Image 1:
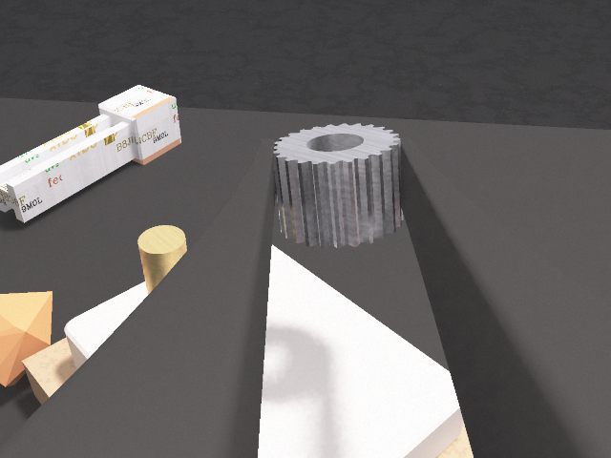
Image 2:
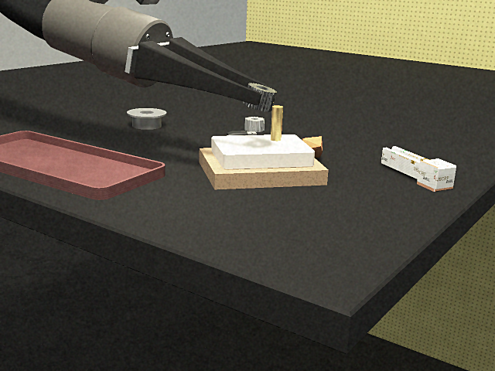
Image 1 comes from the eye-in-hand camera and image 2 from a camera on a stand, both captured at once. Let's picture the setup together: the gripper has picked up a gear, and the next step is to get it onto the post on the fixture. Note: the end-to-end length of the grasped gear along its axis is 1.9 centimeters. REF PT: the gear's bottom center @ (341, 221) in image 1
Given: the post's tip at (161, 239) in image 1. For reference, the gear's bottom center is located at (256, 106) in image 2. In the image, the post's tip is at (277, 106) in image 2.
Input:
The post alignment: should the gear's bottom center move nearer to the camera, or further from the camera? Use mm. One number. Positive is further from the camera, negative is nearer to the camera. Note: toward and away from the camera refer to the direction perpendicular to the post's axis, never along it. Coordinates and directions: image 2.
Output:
36.5

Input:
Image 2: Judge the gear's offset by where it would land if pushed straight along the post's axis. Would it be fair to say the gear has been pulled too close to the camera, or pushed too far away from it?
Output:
pulled

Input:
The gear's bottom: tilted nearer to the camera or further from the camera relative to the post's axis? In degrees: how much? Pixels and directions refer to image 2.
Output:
1 degree further

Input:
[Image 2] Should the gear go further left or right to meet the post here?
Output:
right

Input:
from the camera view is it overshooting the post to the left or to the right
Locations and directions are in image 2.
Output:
to the left

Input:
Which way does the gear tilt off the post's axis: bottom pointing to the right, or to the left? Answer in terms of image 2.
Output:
Left

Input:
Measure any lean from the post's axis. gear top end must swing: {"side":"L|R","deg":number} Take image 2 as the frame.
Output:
{"side":"L","deg":14}
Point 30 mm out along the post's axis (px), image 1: (142, 124)
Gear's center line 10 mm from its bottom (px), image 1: (337, 179)
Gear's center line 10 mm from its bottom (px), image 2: (260, 96)
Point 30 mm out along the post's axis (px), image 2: (279, 76)
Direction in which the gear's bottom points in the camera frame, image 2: [-0.28, 0.90, 0.33]
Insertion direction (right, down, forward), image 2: [-0.04, 0.94, 0.33]
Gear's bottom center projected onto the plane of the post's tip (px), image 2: (256, 113)
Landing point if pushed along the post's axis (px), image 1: (340, 244)

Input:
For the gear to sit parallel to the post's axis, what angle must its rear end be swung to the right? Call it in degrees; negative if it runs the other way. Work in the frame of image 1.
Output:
4
